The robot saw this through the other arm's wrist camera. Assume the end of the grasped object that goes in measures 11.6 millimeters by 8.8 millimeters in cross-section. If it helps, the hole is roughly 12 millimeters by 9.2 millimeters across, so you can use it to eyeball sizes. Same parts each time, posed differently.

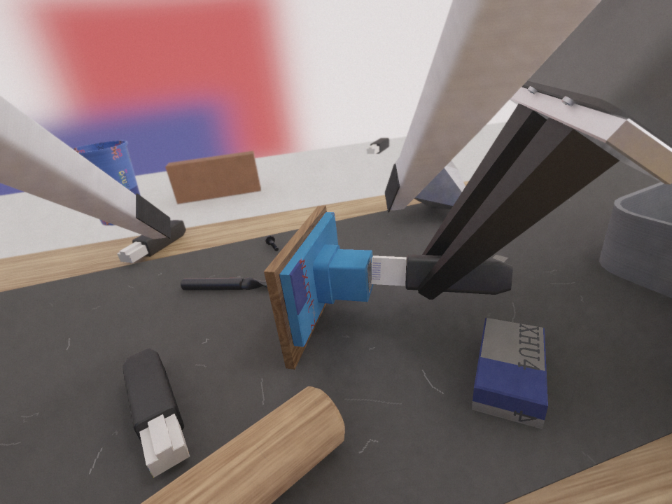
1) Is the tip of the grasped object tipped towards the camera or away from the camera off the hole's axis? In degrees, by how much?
towards, 6.7°
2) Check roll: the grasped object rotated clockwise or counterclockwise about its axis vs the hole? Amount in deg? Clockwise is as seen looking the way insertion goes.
clockwise, 21.8°
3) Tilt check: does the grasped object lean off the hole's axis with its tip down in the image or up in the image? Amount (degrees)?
up, 0.1°
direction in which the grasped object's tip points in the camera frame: [-0.99, -0.04, 0.16]
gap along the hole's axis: 1.3 mm

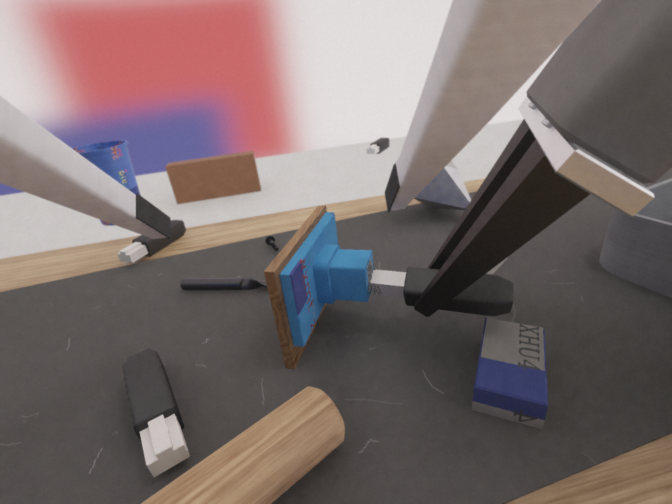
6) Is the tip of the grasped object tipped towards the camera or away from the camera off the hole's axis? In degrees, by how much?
away, 3.7°
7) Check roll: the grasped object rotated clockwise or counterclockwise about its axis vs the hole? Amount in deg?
counterclockwise, 28.8°
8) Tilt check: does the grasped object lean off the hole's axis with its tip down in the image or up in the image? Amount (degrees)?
up, 2.7°
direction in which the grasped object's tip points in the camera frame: [-0.94, -0.08, 0.34]
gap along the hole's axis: 1.5 mm
